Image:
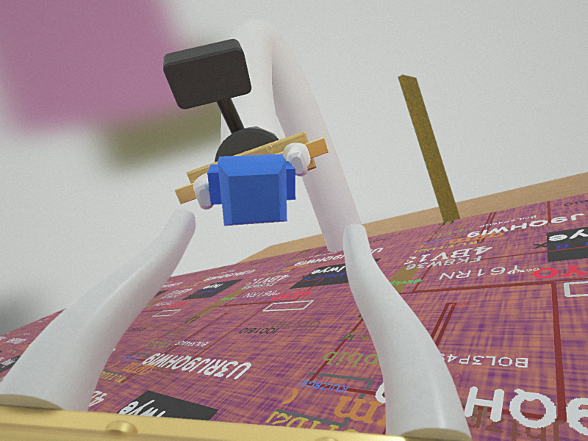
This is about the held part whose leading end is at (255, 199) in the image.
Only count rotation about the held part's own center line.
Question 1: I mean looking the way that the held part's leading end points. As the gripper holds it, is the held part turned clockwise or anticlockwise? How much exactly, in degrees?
Anticlockwise, 17 degrees
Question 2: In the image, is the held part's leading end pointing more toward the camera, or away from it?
Toward
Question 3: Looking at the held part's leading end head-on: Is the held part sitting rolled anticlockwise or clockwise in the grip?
Clockwise
